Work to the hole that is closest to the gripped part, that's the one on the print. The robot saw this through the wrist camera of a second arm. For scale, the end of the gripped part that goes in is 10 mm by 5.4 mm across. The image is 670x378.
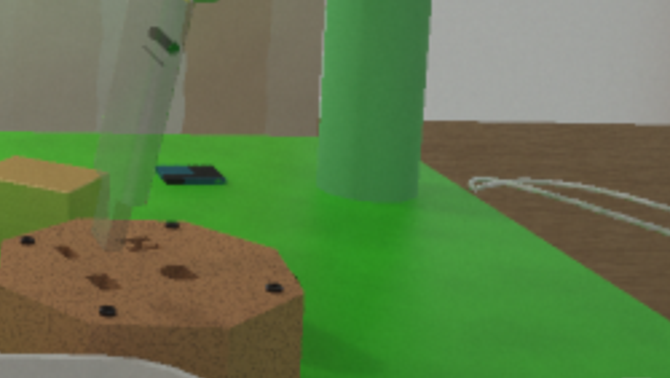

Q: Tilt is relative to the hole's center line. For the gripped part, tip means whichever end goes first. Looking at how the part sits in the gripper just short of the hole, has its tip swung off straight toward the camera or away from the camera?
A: Its tip has swung 12° away from the camera.

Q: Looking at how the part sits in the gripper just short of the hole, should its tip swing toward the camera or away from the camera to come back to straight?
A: Its tip should swing 12° toward the camera.

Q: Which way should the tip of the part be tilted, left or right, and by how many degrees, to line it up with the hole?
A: Right, 9 degrees

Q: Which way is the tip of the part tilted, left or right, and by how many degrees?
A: Left, 9 degrees
